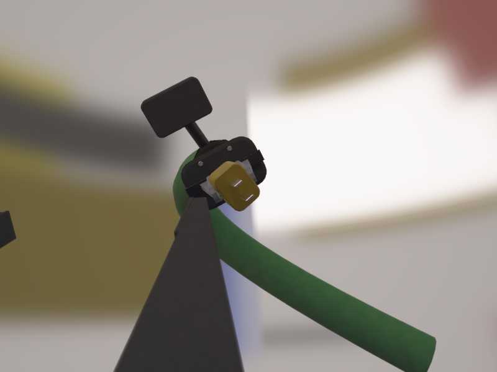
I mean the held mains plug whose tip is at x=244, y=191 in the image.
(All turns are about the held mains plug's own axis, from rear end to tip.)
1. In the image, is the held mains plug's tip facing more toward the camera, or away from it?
toward
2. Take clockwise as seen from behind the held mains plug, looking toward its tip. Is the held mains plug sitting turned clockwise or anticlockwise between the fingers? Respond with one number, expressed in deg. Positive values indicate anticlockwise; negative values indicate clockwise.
-11
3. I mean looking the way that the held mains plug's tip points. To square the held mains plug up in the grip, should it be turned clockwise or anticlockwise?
anticlockwise
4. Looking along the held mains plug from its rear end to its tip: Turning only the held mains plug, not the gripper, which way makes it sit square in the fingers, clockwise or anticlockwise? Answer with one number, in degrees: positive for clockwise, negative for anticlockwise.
-11
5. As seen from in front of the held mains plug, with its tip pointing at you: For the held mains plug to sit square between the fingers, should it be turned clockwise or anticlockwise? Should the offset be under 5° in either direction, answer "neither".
clockwise
